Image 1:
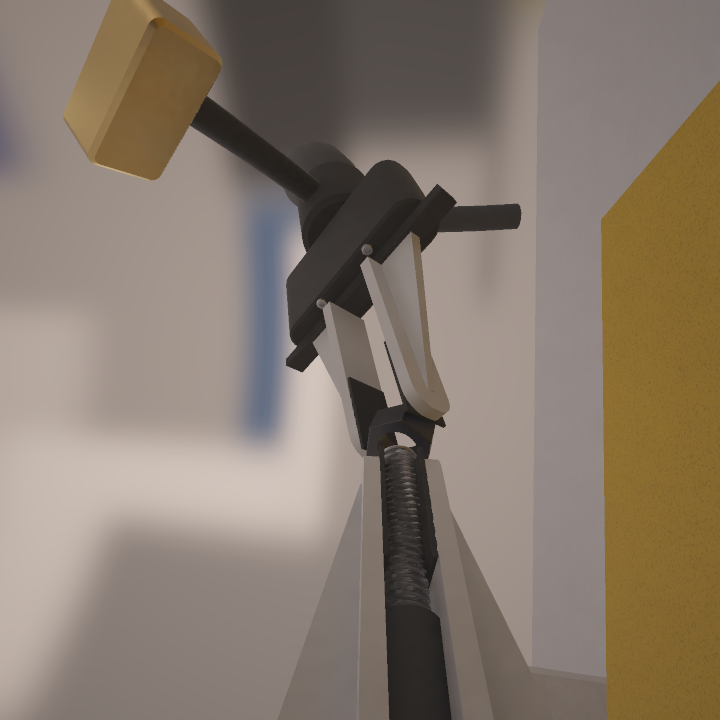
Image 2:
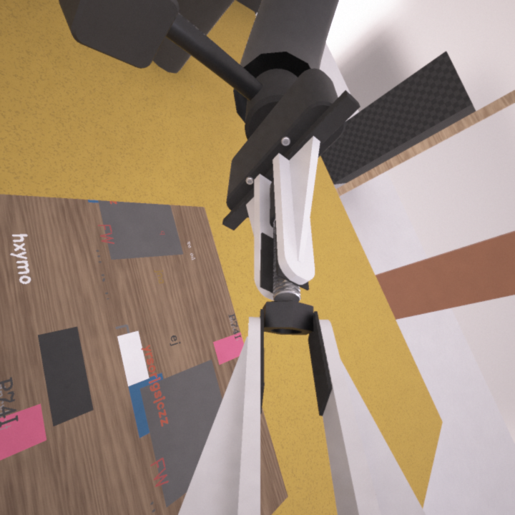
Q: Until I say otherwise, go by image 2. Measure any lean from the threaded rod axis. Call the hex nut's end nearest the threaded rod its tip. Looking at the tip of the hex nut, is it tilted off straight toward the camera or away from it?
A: Toward

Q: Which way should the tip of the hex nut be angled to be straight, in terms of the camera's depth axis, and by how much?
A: Away from the camera, 17°

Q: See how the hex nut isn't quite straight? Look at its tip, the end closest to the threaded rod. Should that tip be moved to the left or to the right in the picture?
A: Left

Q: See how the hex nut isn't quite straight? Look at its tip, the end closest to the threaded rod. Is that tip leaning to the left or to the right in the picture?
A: Right
